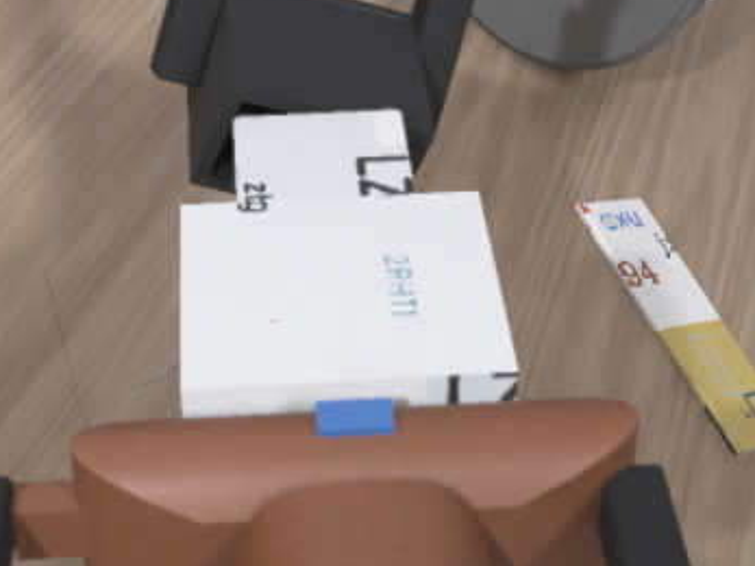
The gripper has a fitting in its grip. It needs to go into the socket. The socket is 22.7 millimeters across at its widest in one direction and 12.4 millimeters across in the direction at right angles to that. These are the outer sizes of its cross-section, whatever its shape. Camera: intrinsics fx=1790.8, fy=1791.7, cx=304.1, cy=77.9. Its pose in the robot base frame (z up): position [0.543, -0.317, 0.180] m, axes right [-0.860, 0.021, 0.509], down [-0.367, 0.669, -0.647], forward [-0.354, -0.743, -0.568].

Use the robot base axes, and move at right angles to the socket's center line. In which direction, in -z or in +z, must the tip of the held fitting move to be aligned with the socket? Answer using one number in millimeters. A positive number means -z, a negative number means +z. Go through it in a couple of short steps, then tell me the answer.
Move right ≈ -0.9 mm, along [-0.81, -0.05, 0.58]
Move away from the camera ≈ 4.5 mm, along [-0.58, 0.07, -0.81]
z: -0.9 × 0.58 + 4.5 × -0.81 = -4.2 mm
Answer: 4.2
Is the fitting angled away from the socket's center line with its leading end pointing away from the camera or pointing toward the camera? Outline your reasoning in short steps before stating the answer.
Leading end at (317, 144)
50 mm back along its center line: (349, 448)
If it were straight, that would be at (353, 467)
The difference has a component of 18.2 px toward the camera
At about 6.73 px/mm, that's 18.2 / 6.73 = 2.7 mm
Its tail end leans asin(2.7 / 50) = 3° that way, so its leading end points away from the camera
Answer: away
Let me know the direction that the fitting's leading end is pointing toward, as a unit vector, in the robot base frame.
[-0.03, -0.99, -0.13]
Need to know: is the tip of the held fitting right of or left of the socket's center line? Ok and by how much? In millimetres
0.9 mm right
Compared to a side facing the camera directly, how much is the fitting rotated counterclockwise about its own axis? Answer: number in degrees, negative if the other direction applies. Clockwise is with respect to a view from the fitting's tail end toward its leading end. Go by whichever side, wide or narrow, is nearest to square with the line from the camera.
-4
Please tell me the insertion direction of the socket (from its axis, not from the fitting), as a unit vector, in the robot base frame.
[0.00, -1.00, -0.09]
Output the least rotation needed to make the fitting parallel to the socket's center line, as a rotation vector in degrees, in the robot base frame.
[-2, 0, 2]
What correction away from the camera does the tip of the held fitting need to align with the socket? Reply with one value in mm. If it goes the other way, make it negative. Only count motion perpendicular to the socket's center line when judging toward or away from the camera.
4.5
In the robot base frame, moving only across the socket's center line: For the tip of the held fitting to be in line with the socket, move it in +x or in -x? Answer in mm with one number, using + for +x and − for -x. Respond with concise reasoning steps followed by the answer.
Move right ≈ -0.9 mm, along [-0.81, -0.05, 0.58]
Move away from the camera ≈ 4.5 mm, along [-0.58, 0.07, -0.81]
x: -0.9 × -0.81 + 4.5 × -0.58 = -1.9 mm
Answer: -1.9
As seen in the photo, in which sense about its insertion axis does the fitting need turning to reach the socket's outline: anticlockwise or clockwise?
clockwise
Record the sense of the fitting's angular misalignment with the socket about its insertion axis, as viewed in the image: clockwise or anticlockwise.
anticlockwise
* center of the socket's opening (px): (311, 160)
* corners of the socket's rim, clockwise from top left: (241, 100), (415, 143), (378, 216), (208, 176)
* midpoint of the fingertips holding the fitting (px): (306, 498)
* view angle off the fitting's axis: 37°
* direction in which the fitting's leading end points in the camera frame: [-0.06, -0.56, 0.82]
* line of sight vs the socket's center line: 40°
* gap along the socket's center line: 2.4 mm
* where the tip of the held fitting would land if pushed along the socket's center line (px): (315, 131)
